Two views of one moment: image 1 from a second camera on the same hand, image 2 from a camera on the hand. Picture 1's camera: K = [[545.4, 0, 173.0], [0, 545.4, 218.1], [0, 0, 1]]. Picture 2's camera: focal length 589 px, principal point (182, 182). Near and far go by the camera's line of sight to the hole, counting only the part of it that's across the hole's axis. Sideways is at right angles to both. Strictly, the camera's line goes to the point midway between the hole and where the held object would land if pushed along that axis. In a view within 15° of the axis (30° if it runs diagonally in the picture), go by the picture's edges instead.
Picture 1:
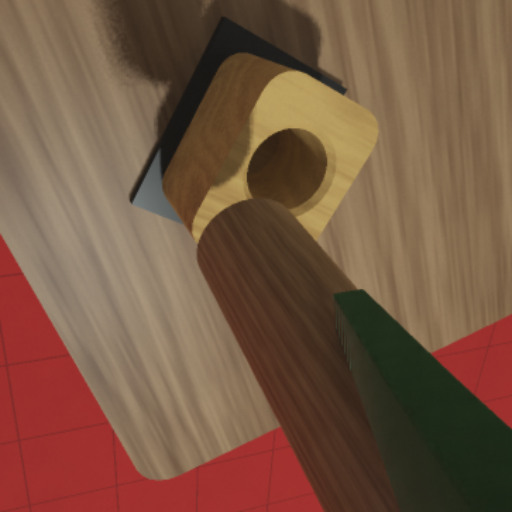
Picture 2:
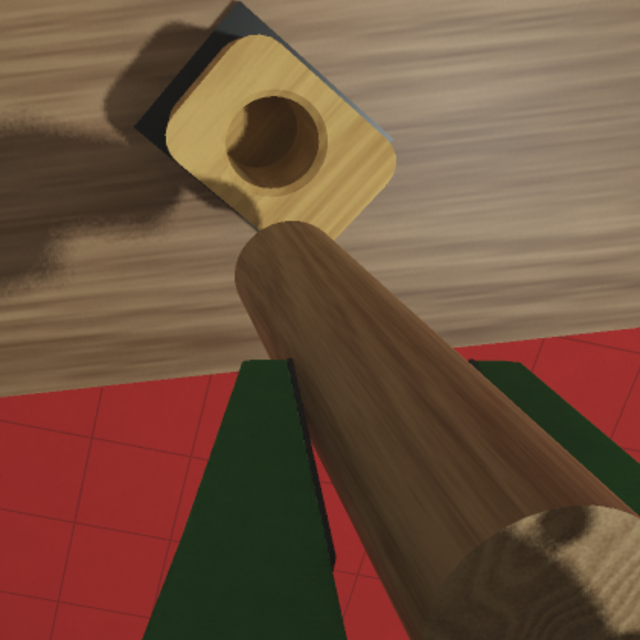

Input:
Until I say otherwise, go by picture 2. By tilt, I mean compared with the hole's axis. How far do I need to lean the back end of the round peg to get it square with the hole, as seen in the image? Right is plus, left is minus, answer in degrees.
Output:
-7°

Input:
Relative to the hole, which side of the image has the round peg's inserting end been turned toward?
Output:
Left

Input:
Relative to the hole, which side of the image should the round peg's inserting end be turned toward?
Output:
Right

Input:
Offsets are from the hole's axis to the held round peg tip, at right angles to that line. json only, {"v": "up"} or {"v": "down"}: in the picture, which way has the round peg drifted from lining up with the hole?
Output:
{"v": "down"}

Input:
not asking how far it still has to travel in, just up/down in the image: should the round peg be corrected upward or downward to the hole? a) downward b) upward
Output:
b

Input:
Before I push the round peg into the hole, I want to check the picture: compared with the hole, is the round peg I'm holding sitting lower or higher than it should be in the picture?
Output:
lower
